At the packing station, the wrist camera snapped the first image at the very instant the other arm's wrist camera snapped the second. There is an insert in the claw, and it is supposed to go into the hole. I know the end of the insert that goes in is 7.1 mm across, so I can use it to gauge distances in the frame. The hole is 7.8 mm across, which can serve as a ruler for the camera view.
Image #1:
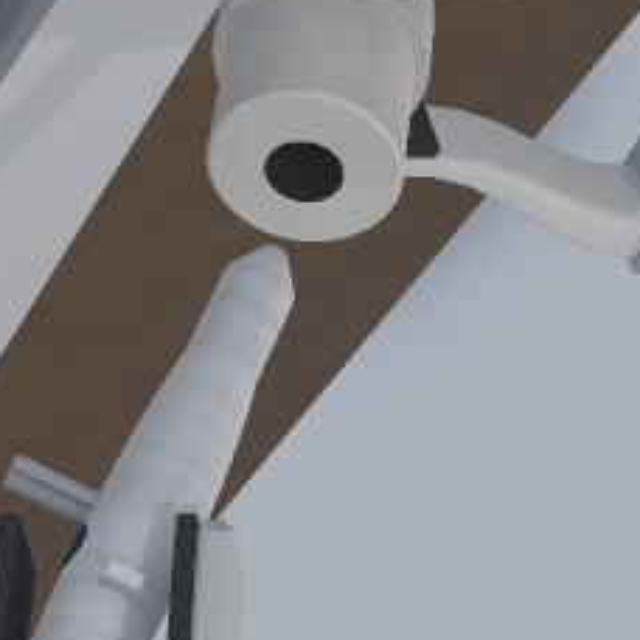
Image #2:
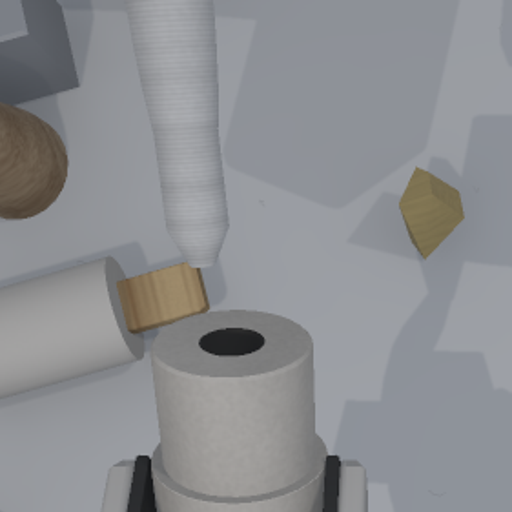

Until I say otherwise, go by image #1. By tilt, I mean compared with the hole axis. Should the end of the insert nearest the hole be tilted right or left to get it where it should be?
left

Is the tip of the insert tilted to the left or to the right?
The tip is tilted to the right.

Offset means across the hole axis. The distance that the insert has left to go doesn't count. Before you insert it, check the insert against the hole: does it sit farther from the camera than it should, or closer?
Farther

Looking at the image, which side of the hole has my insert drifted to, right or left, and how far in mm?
Left, 2 mm

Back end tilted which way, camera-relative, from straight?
Away from the camera.

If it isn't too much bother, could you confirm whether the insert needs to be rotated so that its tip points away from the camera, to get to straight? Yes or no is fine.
Yes
